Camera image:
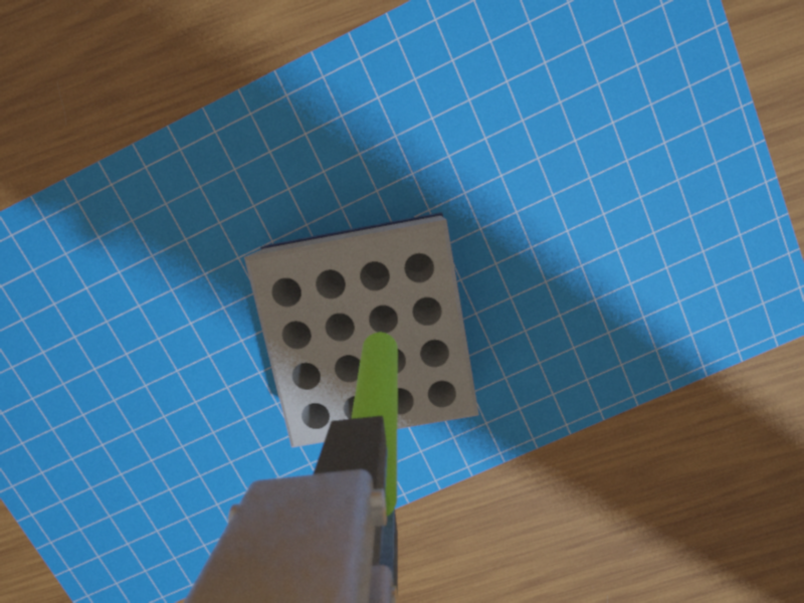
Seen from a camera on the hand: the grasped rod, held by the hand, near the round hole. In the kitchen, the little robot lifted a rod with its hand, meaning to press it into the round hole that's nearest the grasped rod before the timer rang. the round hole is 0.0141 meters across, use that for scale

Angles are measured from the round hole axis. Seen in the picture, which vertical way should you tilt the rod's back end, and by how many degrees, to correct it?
Up, 7°
